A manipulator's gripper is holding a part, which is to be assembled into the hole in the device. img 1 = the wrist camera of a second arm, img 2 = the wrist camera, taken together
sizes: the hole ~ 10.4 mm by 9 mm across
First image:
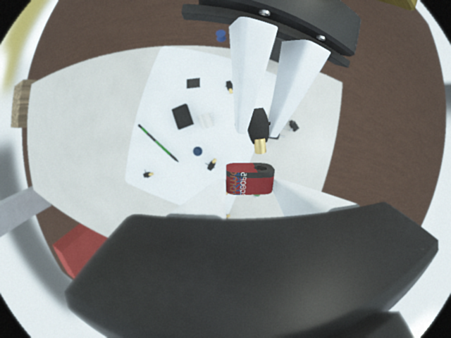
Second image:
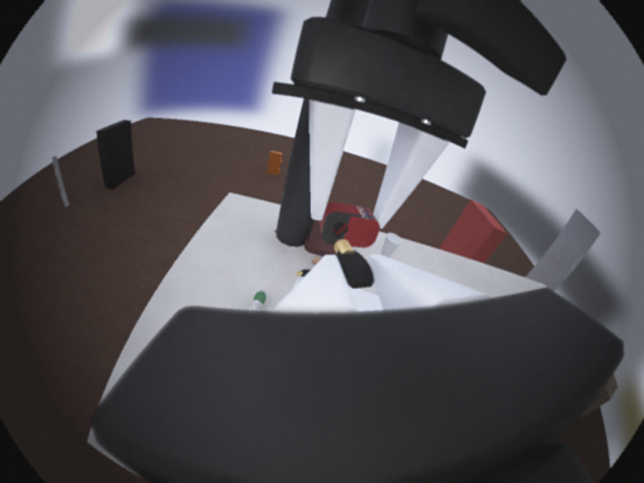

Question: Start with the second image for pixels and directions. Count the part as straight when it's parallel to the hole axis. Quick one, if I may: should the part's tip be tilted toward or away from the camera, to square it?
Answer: Away
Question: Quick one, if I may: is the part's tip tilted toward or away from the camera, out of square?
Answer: Toward
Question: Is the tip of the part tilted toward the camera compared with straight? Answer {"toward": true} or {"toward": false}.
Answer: {"toward": true}
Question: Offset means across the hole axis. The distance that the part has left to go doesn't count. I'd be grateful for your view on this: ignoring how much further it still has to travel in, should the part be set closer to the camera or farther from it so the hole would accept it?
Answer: closer
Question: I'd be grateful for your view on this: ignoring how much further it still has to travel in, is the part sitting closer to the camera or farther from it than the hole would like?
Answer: farther
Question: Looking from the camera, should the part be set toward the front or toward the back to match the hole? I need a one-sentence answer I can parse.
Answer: It should be set toward the front.
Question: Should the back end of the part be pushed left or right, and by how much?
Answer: Left, 8°
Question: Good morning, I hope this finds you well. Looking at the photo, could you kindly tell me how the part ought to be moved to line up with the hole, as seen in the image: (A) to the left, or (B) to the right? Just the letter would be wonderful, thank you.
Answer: B
